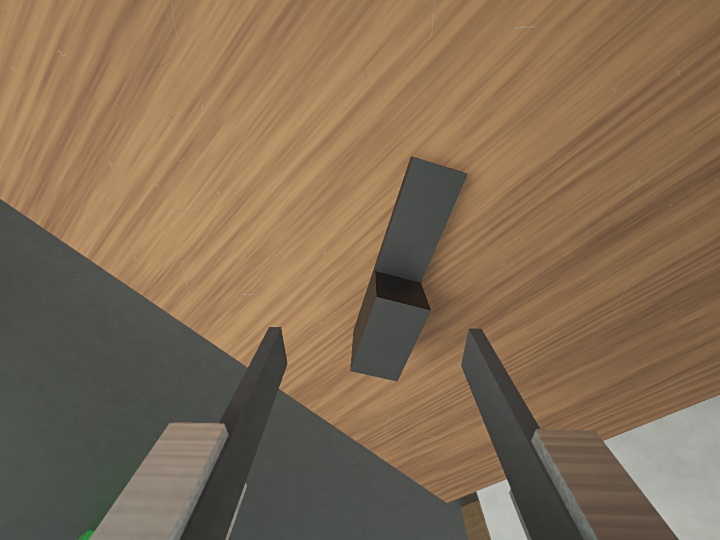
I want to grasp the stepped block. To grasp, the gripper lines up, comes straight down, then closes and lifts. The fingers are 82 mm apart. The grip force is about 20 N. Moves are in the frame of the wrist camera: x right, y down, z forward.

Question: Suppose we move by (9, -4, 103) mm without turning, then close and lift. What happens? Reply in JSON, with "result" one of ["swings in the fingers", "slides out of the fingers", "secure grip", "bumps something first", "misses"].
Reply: {"result": "secure grip"}

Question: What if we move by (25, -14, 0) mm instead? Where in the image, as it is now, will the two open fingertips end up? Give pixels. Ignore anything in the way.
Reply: (339, 313) and (519, 314)

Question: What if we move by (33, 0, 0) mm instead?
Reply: (355, 344) and (535, 345)
